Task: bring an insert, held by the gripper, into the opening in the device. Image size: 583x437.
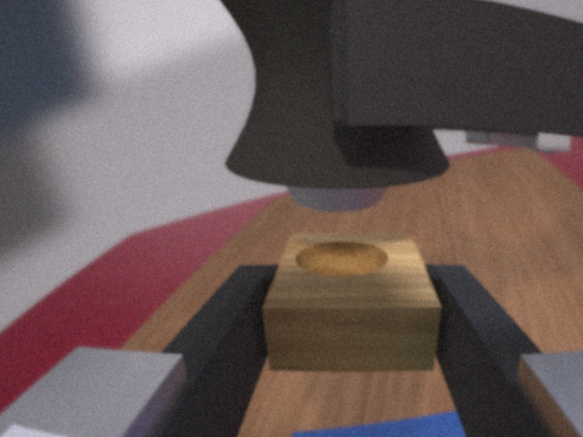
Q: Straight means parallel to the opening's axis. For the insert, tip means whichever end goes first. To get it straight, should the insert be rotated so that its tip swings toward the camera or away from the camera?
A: Toward the camera
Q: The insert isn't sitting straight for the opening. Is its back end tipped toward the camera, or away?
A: Toward
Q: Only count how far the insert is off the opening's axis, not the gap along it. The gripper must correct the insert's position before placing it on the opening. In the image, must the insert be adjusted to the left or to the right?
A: To the right
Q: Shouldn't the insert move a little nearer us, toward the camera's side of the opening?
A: No
